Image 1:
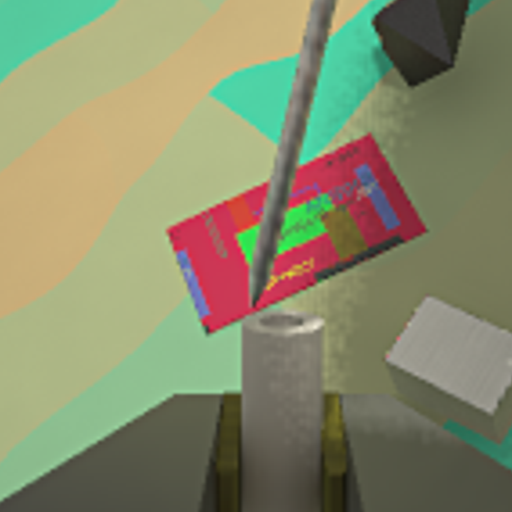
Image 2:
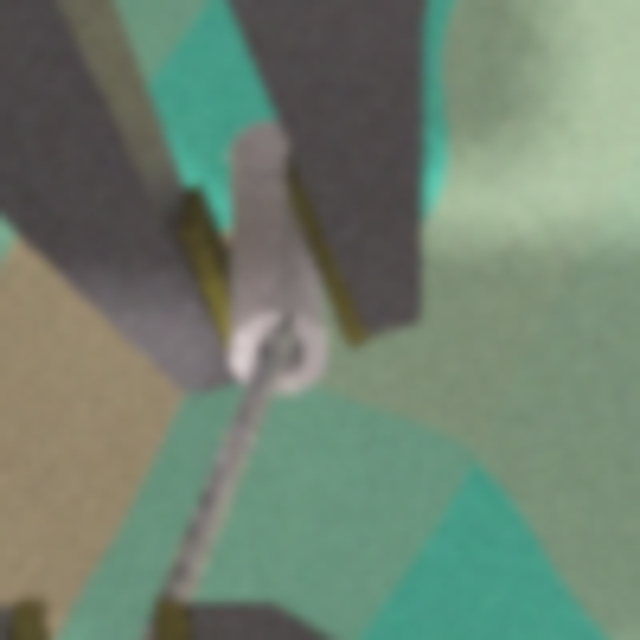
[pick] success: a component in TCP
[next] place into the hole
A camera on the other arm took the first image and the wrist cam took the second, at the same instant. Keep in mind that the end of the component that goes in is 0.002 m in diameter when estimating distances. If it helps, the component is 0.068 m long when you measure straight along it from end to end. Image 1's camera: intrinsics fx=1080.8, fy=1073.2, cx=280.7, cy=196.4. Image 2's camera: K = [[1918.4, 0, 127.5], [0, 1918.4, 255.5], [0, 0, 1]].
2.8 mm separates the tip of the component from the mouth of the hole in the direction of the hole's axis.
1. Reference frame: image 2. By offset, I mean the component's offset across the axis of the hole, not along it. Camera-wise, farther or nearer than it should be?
Nearer

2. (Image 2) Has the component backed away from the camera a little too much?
No

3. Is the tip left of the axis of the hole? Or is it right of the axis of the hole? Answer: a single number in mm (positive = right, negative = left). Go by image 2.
+1.2

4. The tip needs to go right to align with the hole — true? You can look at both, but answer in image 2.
No

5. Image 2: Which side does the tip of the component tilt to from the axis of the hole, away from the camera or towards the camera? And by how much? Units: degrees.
1 deg away
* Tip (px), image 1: (252, 307)
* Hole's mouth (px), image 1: (282, 321)
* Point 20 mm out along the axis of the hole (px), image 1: (283, 111)
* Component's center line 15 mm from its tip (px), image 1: (289, 149)
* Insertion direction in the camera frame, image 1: [-0.01, 0.98, 0.19]
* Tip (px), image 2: (291, 313)
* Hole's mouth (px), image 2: (279, 354)
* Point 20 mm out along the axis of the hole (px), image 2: (287, 500)
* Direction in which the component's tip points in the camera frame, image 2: [0.27, -0.46, 0.85]
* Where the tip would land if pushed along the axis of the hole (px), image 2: (290, 295)
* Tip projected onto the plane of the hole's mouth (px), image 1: (252, 337)

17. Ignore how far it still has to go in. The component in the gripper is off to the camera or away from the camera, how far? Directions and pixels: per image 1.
To the camera, 4.8 mm.

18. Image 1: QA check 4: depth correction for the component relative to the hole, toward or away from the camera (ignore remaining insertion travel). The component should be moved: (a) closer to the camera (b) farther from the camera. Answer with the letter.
b

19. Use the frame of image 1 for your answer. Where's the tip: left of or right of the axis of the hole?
Left
